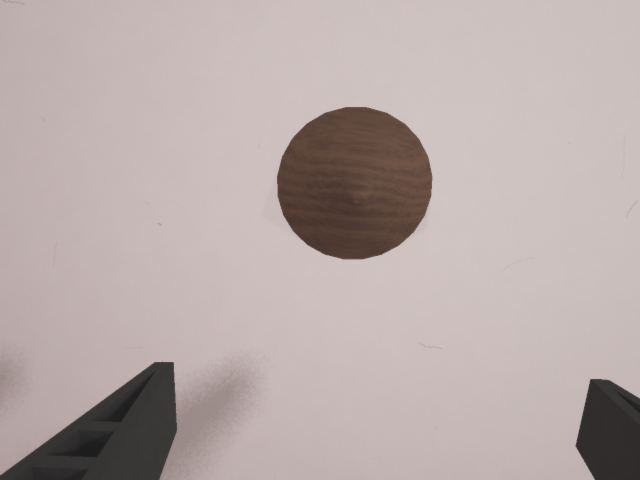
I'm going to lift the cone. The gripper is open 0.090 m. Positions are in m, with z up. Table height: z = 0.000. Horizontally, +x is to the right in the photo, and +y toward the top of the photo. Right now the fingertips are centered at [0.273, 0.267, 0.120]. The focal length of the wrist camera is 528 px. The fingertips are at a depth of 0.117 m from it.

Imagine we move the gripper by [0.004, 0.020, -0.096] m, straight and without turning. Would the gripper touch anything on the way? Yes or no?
No

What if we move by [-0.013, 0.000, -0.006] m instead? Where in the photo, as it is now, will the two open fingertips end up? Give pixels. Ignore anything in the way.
[126, 381] and [513, 396]

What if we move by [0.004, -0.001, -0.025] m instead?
[215, 345] and [554, 358]

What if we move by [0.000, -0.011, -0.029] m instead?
[206, 370] and [528, 383]
